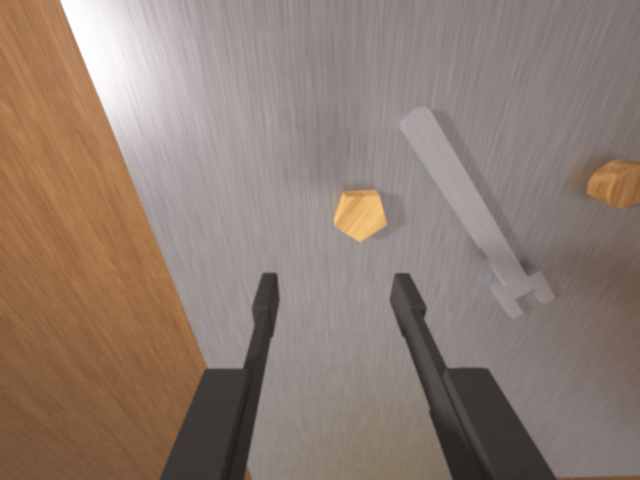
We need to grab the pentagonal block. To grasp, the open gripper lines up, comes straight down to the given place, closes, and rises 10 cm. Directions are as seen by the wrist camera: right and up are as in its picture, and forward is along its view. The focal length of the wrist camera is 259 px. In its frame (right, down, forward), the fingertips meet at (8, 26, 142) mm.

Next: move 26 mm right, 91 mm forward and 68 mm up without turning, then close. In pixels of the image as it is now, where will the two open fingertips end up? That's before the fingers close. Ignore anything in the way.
(323, 192) and (392, 193)

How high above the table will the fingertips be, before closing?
7 mm

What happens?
It's held firmly, and lifts cleanly.
